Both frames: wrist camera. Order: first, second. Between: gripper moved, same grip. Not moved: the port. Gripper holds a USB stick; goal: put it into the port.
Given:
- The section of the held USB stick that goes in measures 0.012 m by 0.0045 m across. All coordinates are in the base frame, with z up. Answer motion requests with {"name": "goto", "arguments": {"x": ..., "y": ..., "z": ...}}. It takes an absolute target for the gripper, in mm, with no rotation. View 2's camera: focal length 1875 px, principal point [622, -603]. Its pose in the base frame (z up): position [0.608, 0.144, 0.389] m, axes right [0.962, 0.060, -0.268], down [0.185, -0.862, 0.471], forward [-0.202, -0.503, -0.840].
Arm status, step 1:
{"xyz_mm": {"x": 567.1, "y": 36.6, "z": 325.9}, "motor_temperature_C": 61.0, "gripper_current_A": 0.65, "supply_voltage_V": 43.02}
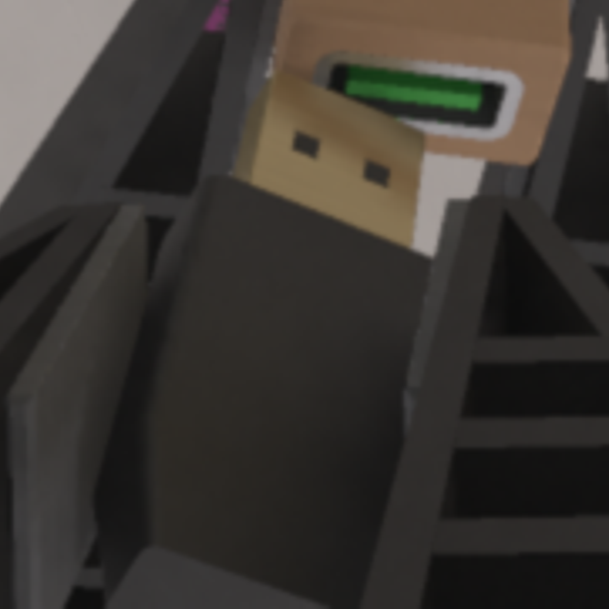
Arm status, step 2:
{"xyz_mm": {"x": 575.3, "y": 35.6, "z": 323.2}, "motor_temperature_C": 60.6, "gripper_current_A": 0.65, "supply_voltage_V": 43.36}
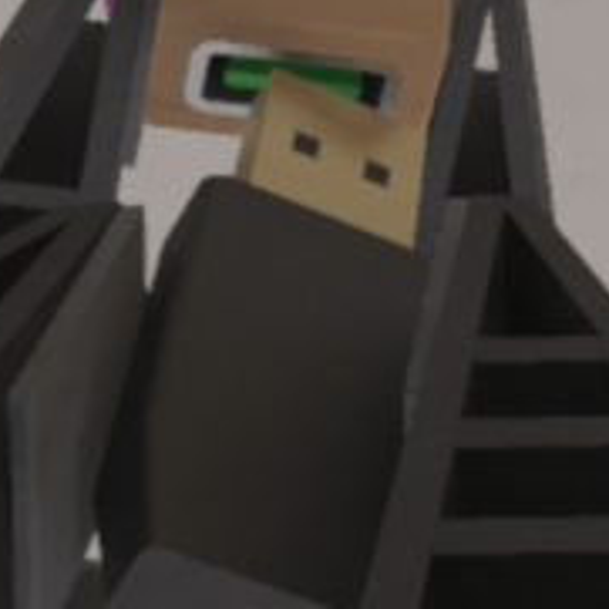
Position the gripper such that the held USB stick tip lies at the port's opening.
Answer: {"name": "goto", "arguments": {"x": 571.6, "y": 36.7, "z": 322.4}}
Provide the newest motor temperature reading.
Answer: 60.6 C
